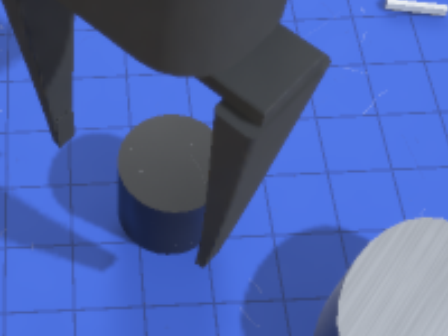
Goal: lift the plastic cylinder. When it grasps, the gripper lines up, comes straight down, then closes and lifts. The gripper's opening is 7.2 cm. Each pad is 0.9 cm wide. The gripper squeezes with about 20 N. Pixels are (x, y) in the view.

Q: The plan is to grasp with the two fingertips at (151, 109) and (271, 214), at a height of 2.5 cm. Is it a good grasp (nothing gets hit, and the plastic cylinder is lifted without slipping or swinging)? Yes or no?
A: No
